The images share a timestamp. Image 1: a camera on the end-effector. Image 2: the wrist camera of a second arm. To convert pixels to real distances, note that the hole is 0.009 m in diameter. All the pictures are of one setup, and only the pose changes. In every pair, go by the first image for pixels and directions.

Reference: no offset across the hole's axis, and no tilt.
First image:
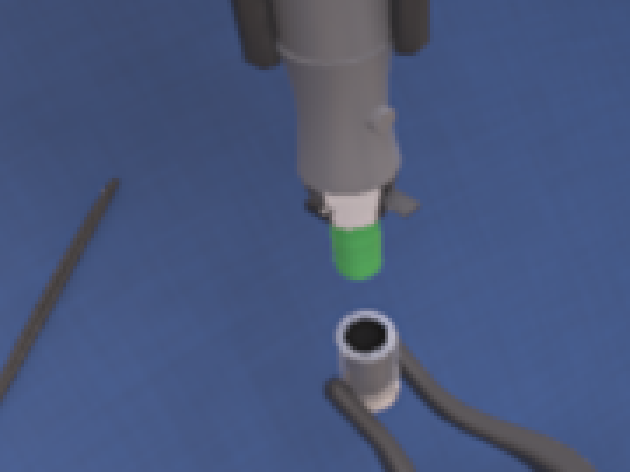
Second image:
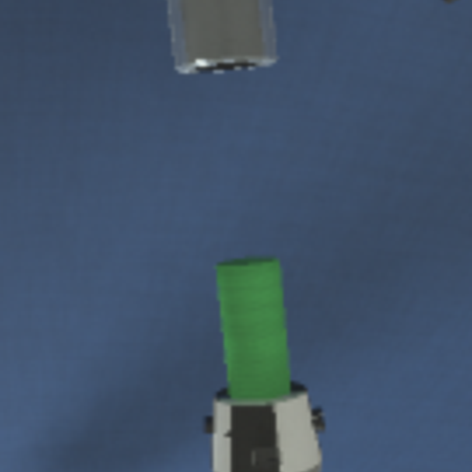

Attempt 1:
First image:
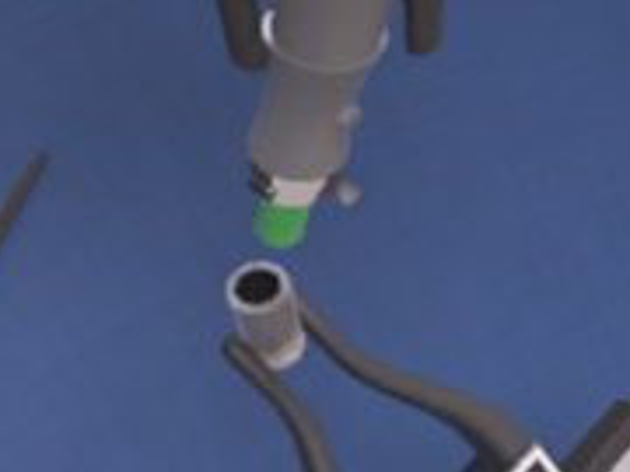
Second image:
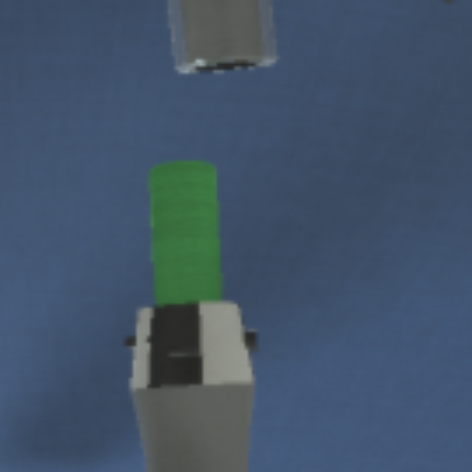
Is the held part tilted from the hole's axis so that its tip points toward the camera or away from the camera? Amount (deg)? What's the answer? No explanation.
away, 11°
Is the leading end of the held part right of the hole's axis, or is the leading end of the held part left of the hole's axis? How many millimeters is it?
right, 6 mm
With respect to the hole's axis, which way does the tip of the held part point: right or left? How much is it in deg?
left, 11°
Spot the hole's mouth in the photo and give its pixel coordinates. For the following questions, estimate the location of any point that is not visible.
(257, 286)

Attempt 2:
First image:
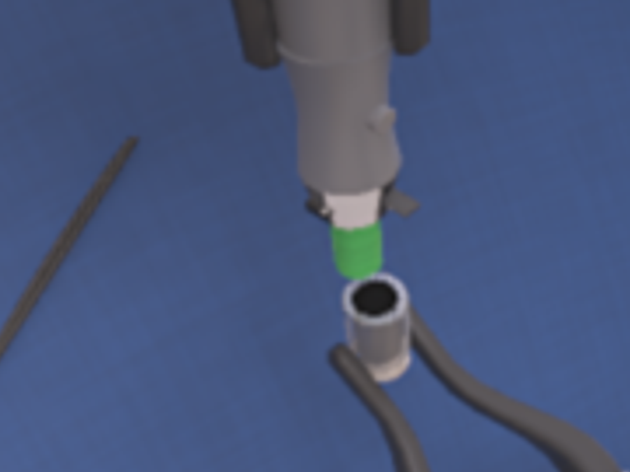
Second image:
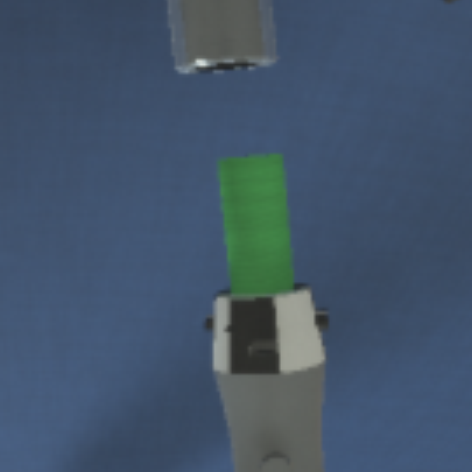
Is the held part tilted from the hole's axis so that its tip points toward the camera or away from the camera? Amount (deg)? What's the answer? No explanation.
0°
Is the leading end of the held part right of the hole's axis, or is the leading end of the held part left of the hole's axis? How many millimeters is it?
left, 2 mm
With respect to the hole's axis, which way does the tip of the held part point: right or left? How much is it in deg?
0°
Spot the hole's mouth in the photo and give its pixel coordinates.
(375, 298)

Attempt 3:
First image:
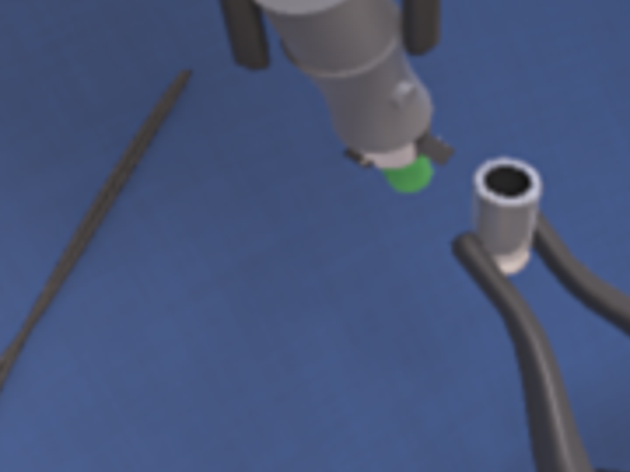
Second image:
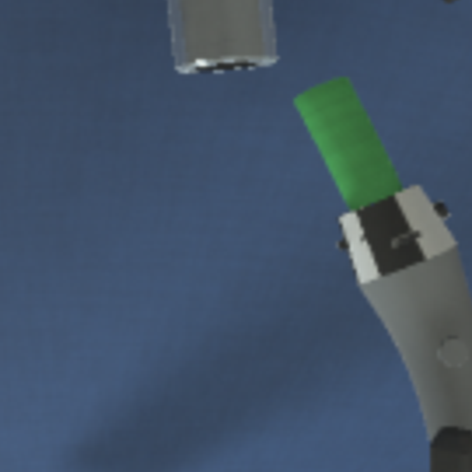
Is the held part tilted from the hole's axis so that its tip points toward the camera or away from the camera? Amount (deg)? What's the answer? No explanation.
away, 21°
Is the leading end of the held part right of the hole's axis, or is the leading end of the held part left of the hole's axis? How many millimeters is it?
left, 17 mm
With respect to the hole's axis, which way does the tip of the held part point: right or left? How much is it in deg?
right, 7°
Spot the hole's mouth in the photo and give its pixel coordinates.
(507, 181)
